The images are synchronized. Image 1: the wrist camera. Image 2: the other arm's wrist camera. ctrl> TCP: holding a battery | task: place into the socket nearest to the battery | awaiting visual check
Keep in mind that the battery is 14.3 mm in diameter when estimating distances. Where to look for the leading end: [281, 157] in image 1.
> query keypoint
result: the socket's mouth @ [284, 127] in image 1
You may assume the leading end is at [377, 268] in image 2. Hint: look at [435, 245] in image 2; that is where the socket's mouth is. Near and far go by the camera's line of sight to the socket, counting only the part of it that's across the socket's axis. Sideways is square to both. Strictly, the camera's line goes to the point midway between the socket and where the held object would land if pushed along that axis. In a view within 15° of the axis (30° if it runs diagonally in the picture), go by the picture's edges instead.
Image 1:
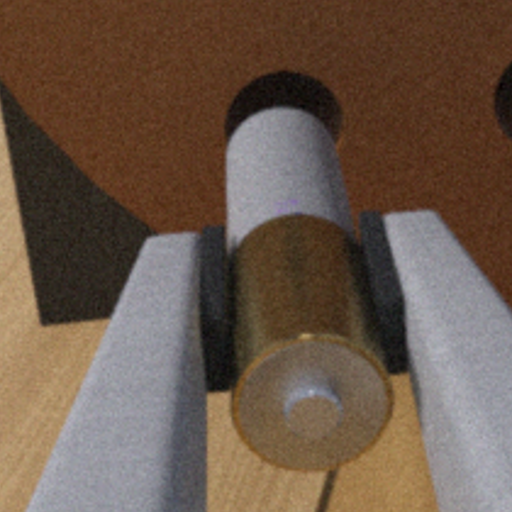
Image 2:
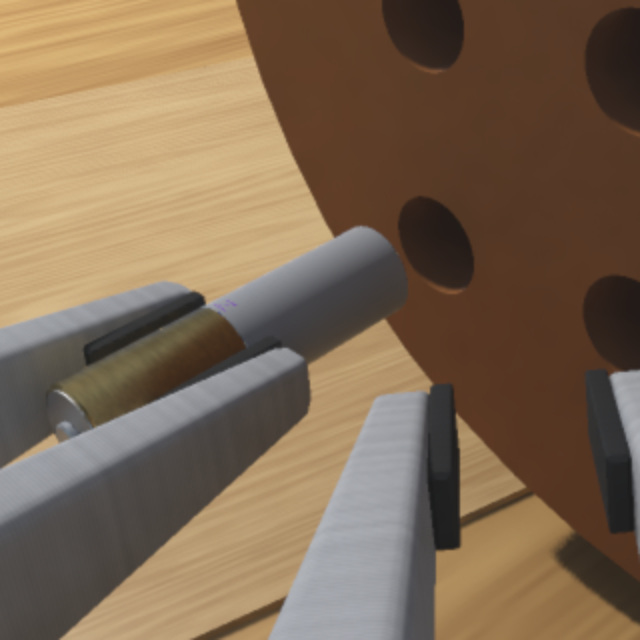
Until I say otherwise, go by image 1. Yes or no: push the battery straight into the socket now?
Yes. It's lined up and straight, so push it straight in.
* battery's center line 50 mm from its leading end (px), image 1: [312, 407]
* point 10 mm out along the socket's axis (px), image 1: [288, 157]
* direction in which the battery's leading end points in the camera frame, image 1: [-0.06, -0.30, 0.95]
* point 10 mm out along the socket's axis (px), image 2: [389, 270]
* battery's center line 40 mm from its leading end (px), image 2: [147, 397]
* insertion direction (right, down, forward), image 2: [0.65, -0.34, 0.68]
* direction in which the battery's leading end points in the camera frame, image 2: [0.64, -0.35, 0.68]
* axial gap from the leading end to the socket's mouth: 11.7 mm
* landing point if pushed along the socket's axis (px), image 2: [430, 239]
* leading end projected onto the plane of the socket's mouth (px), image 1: [277, 122]
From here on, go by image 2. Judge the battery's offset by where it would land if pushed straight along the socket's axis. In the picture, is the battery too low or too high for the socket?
It's too high in the picture.
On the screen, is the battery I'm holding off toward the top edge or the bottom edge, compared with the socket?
top
